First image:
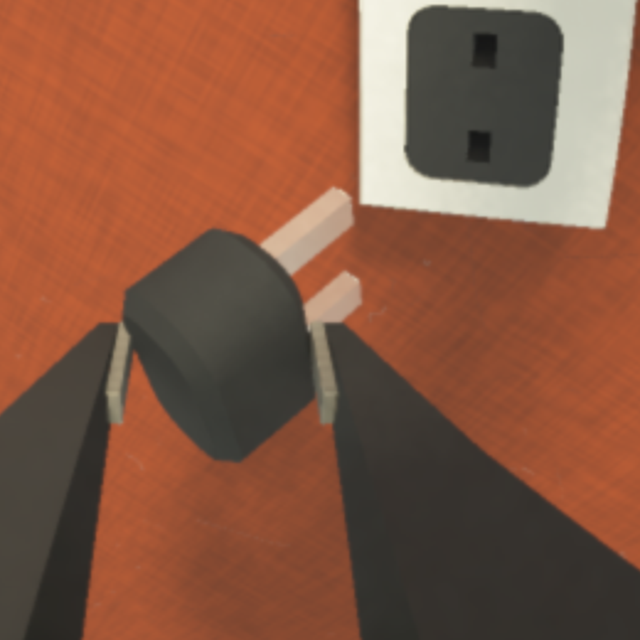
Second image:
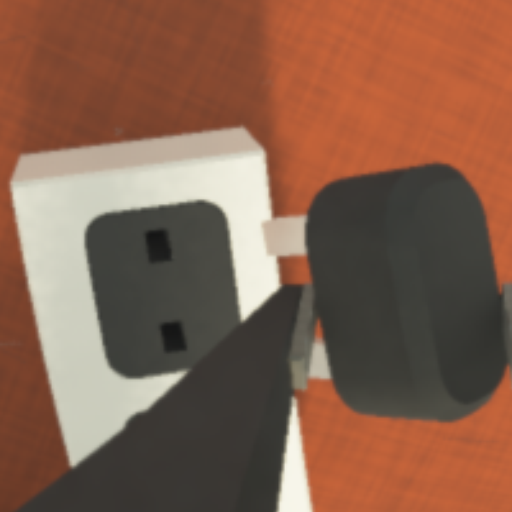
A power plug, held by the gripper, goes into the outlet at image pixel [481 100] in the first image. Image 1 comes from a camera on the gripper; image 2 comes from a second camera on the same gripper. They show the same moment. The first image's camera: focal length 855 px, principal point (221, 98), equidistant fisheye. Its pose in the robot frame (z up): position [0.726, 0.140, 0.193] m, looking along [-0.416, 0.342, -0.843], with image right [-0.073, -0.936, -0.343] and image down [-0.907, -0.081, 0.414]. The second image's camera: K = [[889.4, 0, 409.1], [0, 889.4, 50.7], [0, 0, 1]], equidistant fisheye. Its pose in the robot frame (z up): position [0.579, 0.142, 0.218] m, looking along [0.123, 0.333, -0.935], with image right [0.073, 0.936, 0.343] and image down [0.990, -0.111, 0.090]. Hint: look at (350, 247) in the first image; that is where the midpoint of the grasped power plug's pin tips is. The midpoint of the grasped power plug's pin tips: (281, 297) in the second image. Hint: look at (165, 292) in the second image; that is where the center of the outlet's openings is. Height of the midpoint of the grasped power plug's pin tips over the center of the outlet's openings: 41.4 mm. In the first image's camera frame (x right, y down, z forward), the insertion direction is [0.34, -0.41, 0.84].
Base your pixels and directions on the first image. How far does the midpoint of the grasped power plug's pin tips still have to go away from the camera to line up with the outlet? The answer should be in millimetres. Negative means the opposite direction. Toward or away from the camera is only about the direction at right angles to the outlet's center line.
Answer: -15.1
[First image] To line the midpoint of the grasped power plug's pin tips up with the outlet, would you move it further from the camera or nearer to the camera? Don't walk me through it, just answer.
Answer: Nearer
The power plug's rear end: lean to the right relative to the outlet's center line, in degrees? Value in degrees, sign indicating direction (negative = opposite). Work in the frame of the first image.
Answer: -27
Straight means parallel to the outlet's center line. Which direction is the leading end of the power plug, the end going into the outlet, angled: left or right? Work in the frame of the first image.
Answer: right
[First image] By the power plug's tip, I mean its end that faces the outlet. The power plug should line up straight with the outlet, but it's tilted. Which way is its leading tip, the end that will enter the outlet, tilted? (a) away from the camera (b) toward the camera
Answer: b
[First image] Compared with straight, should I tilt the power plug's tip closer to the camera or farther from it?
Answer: Farther from the camera.
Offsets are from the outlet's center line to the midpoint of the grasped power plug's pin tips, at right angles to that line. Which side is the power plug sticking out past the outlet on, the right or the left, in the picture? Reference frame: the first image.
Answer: left
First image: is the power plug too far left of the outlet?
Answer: yes
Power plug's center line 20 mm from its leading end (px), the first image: (267, 315)
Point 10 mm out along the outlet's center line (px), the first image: (477, 121)
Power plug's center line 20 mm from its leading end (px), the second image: (362, 295)
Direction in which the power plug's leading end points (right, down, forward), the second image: [-0.75, 0.21, 0.63]
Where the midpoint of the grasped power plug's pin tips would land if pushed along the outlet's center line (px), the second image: (242, 232)
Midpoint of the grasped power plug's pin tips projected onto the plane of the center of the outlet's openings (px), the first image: (391, 140)
